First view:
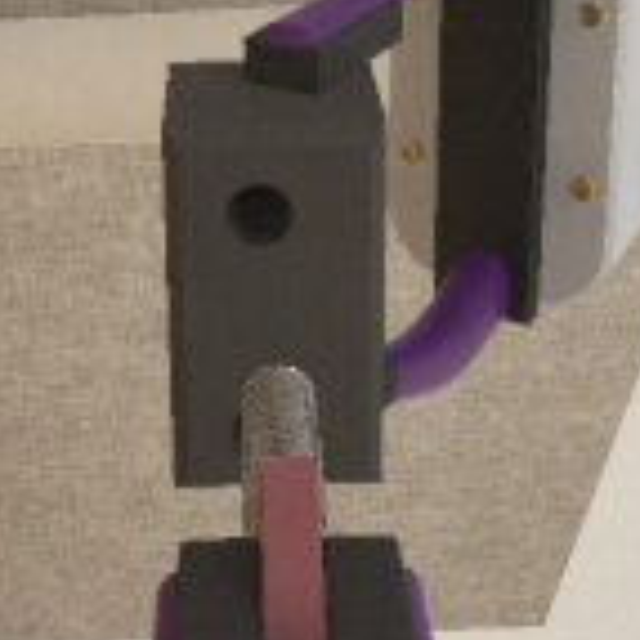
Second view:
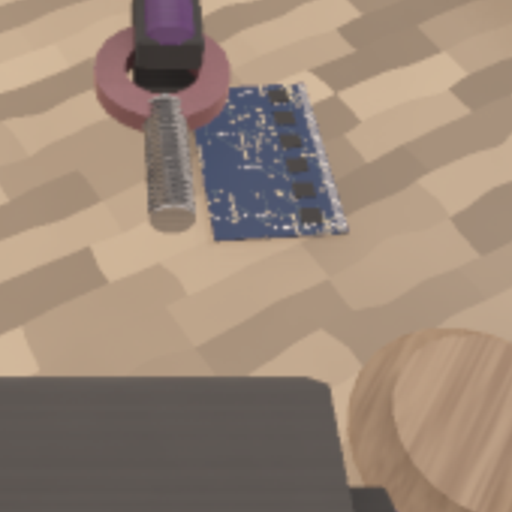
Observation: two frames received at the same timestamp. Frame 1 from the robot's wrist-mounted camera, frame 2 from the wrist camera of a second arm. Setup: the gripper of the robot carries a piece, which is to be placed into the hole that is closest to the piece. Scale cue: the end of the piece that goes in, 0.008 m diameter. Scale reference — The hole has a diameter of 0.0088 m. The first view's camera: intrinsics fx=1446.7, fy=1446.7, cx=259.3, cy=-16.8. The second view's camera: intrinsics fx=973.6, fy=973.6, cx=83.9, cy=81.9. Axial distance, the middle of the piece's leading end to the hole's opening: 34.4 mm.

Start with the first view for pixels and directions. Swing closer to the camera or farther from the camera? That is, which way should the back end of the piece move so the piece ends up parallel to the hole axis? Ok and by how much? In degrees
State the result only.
0°

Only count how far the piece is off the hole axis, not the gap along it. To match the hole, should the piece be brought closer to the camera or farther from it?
Closer
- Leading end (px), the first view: (277, 396)
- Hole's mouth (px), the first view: (259, 215)
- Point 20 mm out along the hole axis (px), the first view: (262, 291)
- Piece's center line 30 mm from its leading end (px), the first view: (288, 588)
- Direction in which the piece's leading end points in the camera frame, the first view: [-0.02, -0.28, 0.96]
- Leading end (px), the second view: (172, 220)
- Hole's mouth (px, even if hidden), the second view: (221, 427)
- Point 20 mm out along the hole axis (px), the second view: (208, 301)
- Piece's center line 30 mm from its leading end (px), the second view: (162, 88)
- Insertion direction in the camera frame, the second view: [0.00, 0.71, -0.70]
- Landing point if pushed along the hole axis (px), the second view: (188, 423)
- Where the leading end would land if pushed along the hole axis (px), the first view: (269, 248)

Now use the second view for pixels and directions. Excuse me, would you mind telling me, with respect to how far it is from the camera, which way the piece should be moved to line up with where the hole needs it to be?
Farther from the camera

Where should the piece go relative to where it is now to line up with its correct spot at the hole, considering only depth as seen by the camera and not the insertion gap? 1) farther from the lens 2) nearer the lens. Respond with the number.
1
